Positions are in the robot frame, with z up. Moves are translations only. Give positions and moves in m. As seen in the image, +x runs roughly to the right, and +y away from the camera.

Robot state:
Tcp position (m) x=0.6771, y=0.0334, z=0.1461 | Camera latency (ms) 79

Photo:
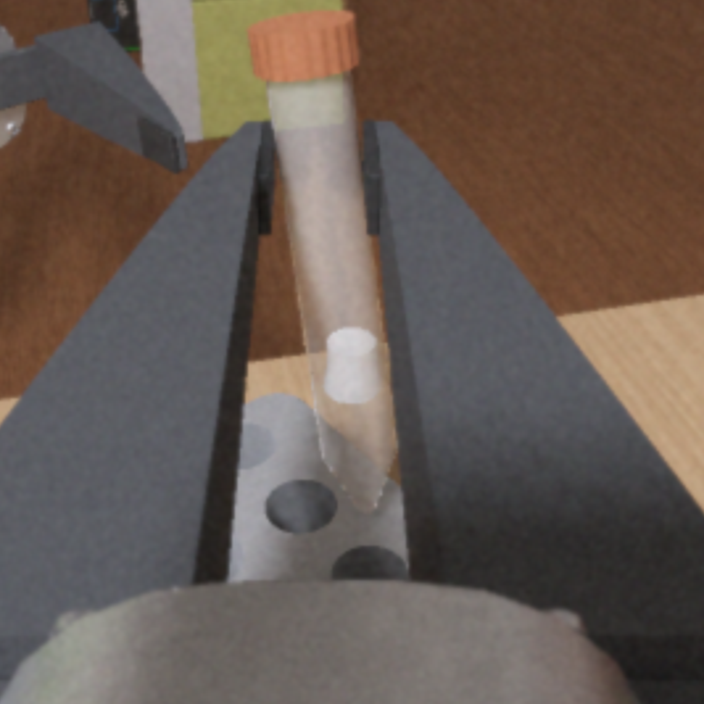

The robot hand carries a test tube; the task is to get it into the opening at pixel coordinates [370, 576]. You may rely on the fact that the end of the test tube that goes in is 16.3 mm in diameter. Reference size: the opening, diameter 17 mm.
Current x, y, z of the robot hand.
x=0.6771, y=0.0334, z=0.1461
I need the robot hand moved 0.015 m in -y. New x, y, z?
x=0.6771, y=0.0184, z=0.1461
